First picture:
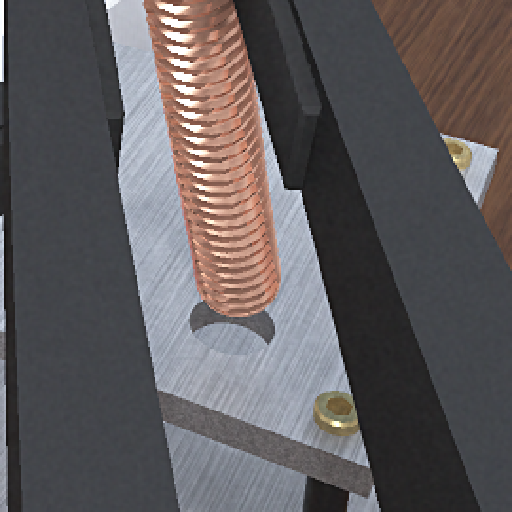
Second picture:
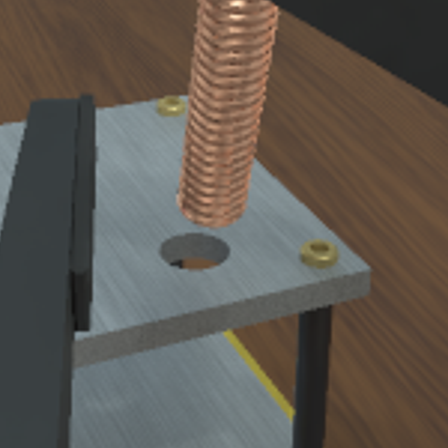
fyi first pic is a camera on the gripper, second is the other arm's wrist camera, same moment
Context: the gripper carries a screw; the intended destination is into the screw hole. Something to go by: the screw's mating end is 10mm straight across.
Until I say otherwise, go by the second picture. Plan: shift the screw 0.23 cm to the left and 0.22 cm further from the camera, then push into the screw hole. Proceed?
No. Swing the screw's rear end 5° to the left and 19° further from the camera, pivoting on its tip. Then make that move, and push it straight in.
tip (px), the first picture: (239, 282)
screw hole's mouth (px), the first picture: (231, 324)
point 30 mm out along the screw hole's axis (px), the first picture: (253, 116)
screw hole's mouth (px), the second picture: (194, 251)
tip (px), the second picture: (211, 203)
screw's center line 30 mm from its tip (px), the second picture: (233, 41)
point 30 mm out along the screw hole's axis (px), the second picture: (197, 59)
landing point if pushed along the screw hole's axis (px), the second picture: (210, 259)
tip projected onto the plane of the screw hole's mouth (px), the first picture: (232, 342)
